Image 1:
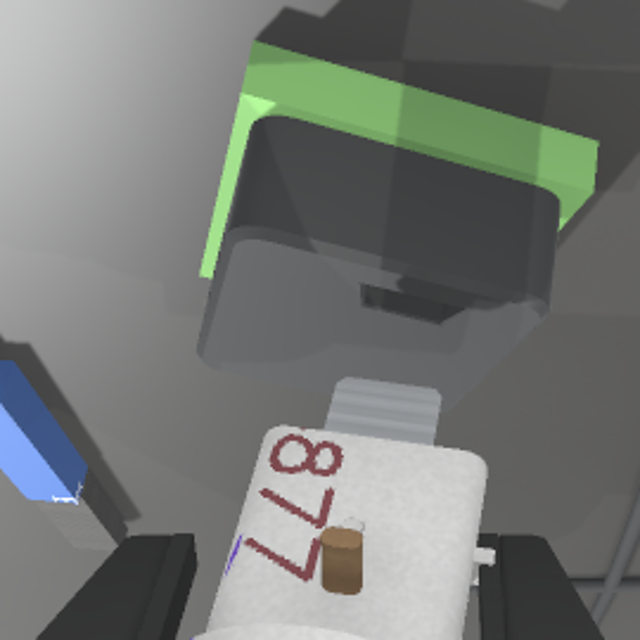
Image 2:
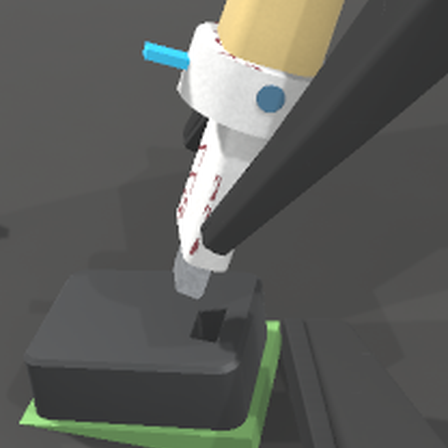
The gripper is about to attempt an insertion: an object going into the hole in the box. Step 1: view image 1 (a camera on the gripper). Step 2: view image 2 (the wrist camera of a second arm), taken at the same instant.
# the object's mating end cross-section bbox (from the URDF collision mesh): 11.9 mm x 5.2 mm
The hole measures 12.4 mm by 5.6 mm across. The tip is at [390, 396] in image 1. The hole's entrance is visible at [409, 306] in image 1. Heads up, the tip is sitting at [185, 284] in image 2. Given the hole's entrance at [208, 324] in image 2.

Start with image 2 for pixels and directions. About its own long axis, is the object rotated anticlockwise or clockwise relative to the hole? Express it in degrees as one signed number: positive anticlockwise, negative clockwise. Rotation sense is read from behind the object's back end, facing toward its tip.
17
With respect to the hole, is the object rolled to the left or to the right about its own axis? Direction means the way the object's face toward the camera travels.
Right
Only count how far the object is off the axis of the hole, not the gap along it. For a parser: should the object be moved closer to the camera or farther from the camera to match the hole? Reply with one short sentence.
It should be moved closer to the camera.
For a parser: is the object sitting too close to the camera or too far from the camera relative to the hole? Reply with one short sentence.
It is too far from the camera.
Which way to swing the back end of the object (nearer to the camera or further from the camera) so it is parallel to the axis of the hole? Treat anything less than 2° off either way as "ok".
ok
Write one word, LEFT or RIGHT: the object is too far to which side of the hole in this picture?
LEFT
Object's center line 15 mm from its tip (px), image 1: [367, 497]
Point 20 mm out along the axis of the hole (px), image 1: [383, 473]
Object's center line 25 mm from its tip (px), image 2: [223, 175]
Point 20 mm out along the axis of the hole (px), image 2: [197, 239]
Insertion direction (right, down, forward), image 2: [0.15, 0.90, 0.42]
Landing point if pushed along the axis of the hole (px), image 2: [191, 324]
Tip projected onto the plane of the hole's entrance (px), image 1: [402, 318]
